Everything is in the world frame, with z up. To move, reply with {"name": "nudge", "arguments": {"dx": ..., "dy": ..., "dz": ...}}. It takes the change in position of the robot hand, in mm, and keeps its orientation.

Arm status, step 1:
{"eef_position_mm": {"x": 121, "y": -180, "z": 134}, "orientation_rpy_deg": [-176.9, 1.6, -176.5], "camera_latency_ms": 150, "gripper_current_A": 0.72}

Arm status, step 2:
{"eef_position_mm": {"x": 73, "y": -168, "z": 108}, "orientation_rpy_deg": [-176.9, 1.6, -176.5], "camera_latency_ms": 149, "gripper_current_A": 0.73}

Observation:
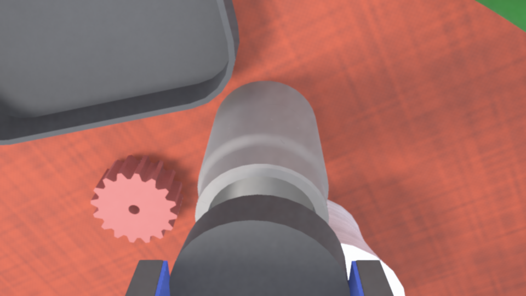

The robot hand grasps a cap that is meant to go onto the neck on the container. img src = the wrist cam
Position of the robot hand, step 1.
{"x": 121, "y": -180, "z": 134}
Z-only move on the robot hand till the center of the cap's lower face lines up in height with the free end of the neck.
{"name": "nudge", "arguments": {"dx": 0, "dy": 0, "dz": -22}}
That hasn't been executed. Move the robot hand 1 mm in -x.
{"name": "nudge", "arguments": {"dx": -1, "dy": 0, "dz": 0}}
